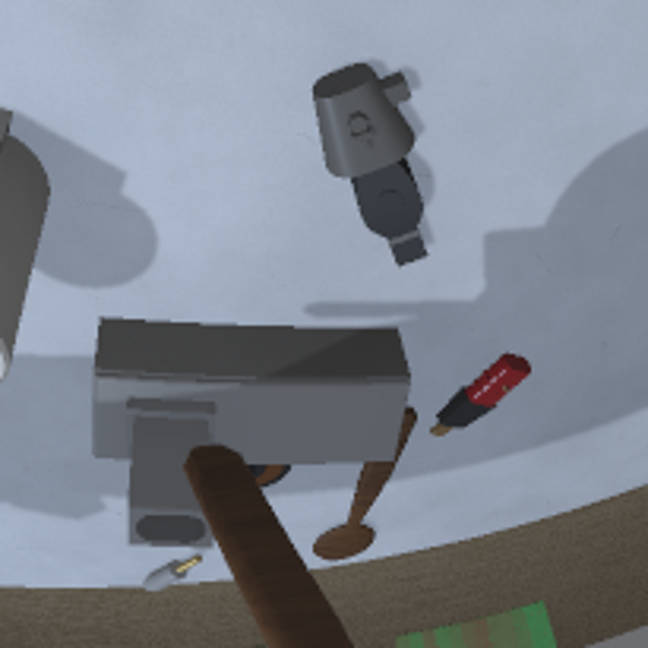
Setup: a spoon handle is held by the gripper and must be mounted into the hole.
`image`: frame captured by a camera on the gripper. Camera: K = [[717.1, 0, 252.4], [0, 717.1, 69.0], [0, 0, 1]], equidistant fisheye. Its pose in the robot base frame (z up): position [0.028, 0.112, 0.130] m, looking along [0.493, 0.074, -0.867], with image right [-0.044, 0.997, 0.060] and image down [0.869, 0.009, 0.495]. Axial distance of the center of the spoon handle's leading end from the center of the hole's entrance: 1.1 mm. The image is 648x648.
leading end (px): (207, 451)
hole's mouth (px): (171, 529)
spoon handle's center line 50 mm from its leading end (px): (311, 645)
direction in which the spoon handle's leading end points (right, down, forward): [-0.35, -0.18, 0.92]
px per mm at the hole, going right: 4.7
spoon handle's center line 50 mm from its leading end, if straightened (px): (225, 644)
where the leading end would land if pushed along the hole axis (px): (206, 447)
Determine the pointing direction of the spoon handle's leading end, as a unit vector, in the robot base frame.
[0.31, -0.28, -0.91]
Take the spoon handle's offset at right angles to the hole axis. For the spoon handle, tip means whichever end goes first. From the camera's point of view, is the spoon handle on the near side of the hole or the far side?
The near side.
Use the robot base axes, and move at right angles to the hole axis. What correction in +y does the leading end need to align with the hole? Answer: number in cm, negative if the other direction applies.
-0.8
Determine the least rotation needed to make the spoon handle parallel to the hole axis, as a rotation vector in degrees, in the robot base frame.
[13, -5, 6]
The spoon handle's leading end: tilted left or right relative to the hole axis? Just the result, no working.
left
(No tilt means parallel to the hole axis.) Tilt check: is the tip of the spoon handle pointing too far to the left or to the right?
left
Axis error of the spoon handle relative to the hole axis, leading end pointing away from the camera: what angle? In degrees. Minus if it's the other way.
-5.0
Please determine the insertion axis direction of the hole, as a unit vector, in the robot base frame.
[0.40, -0.03, -0.92]
